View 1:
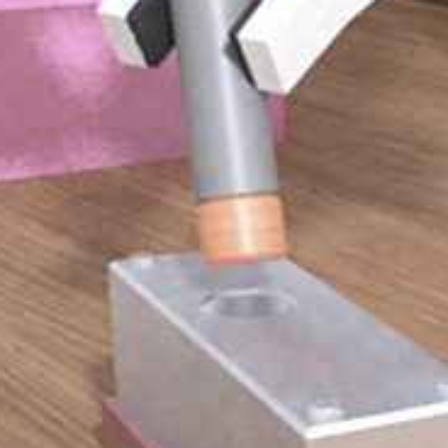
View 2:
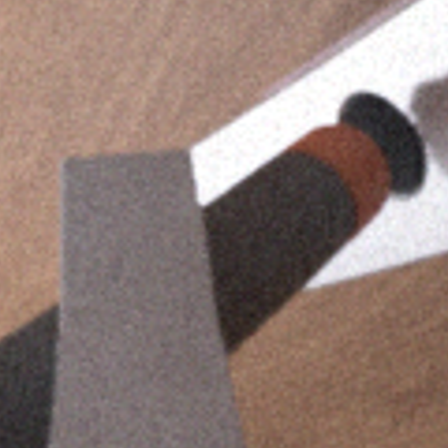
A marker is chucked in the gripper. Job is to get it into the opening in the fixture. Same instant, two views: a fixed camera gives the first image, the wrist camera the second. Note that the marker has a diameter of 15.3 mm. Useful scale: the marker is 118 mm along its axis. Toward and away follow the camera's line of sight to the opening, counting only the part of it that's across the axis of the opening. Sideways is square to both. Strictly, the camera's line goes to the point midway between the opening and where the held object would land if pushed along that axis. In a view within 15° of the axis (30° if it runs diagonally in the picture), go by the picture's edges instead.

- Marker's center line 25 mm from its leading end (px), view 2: (246, 253)
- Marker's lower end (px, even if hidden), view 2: (342, 172)
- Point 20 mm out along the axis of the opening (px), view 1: (243, 197)
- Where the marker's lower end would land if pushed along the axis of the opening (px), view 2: (380, 146)
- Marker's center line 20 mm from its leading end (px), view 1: (232, 154)
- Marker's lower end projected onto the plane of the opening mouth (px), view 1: (247, 302)
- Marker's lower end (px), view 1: (245, 262)
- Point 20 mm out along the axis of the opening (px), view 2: (277, 215)
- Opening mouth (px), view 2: (380, 146)

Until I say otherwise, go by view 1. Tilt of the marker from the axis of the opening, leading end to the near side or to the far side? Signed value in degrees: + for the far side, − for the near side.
-20

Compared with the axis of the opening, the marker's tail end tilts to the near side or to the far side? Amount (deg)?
20 deg to the far side
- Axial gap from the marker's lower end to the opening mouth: 7.8 mm

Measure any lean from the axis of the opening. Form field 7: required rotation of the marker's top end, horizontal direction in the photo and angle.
Right, 5°

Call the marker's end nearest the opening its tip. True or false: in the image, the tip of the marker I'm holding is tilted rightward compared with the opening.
True
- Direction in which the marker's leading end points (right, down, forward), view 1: [0.13, 0.99, -0.01]

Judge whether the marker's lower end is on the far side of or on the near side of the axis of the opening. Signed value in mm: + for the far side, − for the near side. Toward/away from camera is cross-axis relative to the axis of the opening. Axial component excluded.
0.0
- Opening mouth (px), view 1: (247, 302)
